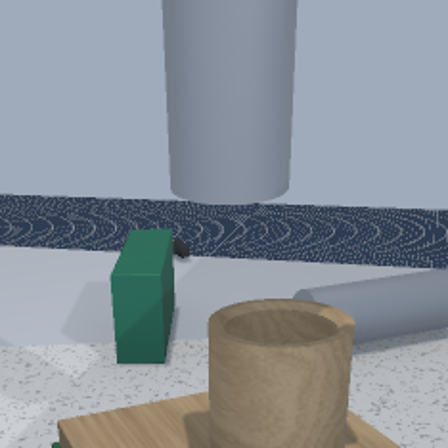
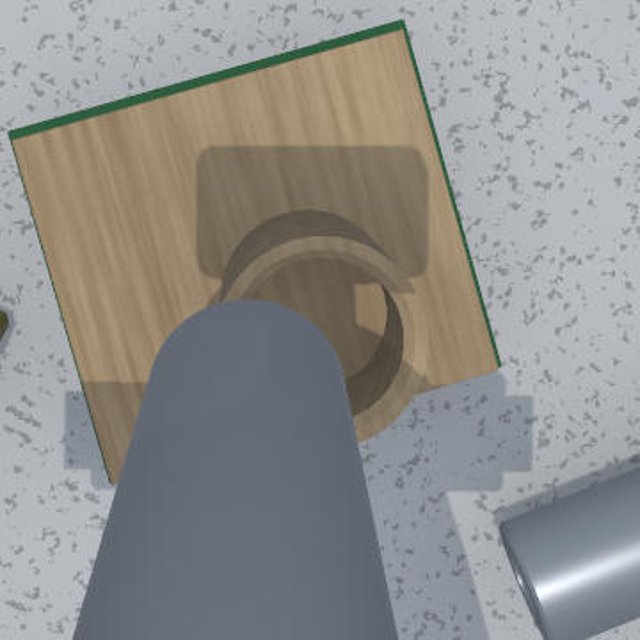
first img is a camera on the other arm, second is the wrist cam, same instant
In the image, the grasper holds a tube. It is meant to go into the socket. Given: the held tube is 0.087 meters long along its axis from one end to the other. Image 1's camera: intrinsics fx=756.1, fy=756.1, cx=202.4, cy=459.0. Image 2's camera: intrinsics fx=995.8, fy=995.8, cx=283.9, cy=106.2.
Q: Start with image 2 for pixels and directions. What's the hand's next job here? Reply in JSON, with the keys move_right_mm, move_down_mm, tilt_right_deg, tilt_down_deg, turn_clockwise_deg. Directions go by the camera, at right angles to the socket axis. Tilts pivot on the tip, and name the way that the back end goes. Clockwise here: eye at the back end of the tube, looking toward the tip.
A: {"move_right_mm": 15.0, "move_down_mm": 1.2, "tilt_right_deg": 1, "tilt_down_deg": -6, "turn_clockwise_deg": 0}
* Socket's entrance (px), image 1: (280, 321)
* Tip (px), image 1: (229, 186)
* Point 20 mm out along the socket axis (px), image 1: (283, 252)
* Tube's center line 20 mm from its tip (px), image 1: (229, 106)
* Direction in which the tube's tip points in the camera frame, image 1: [0.02, 0.81, 0.59]
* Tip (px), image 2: (246, 395)
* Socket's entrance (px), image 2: (321, 343)
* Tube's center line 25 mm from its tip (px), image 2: (244, 469)
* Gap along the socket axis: 38.2 mm
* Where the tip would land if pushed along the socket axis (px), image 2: (246, 337)
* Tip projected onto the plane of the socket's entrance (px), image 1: (229, 322)
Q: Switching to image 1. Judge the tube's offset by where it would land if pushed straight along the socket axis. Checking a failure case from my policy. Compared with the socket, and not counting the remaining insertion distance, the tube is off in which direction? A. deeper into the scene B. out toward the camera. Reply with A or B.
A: B
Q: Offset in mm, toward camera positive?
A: 1.6 mm
